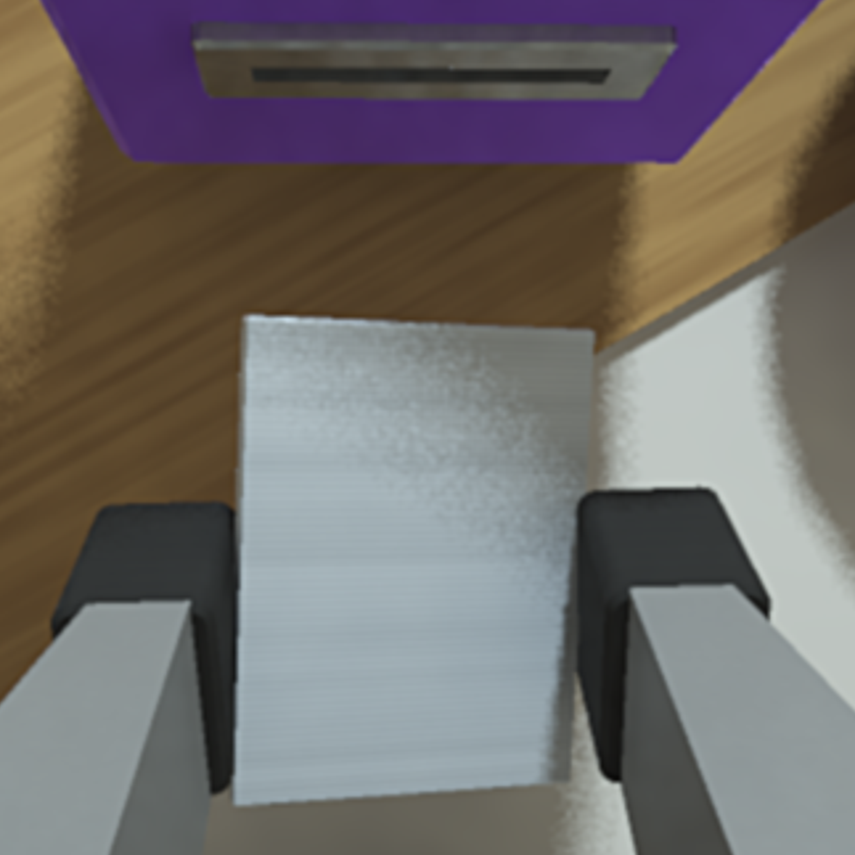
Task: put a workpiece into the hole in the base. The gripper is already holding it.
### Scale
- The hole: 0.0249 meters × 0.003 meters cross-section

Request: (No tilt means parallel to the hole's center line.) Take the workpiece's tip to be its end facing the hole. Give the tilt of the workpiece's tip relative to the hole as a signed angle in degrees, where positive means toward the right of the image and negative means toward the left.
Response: +3°

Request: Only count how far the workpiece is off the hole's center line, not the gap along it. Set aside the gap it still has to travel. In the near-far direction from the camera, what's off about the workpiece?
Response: It's too near the camera.

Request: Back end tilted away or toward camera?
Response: away

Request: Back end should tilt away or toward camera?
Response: toward

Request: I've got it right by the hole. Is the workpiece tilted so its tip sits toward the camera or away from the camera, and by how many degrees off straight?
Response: Tip toward the camera, 10°

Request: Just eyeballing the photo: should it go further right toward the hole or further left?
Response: It should go further right.
